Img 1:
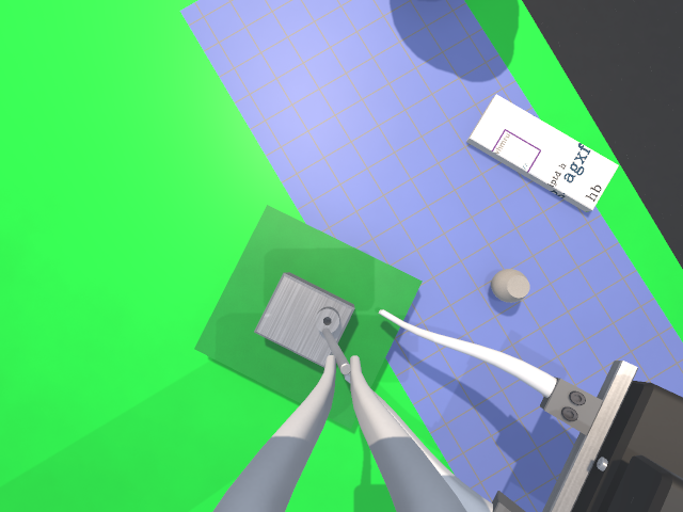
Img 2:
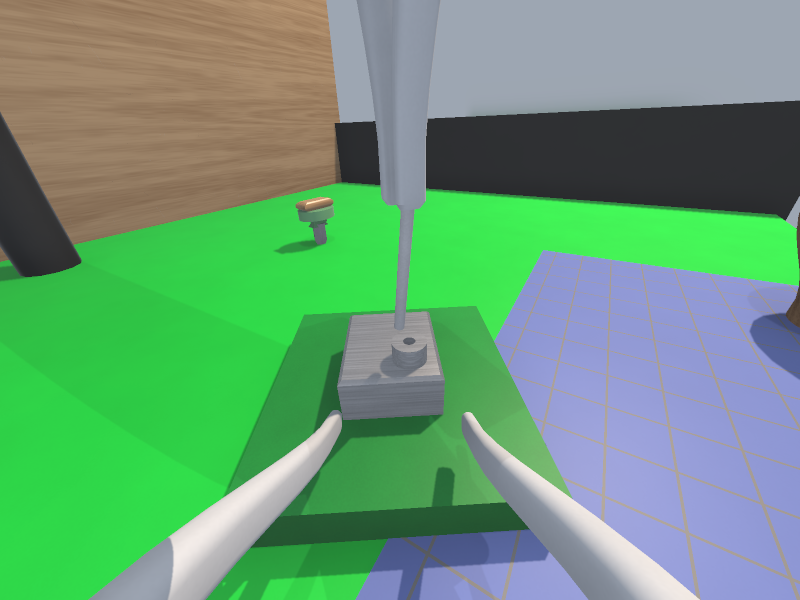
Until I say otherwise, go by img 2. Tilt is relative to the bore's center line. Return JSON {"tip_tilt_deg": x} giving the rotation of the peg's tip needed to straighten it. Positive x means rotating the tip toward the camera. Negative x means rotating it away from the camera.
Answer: {"tip_tilt_deg": 9}
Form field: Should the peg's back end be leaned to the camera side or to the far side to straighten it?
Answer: The back end should be leaned 9° to the far side.
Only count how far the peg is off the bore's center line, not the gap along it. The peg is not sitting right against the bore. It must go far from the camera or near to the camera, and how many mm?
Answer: Far from the camera, by 2 mm.
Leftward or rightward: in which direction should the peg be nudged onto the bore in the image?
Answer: Rightward
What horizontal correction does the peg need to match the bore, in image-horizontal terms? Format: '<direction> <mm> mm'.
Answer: right 4 mm
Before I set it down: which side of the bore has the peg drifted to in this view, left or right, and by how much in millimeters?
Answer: Left, 4 millimeters
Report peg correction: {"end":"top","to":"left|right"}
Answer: {"end":"top","to":"left"}
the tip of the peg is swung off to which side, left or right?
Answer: left
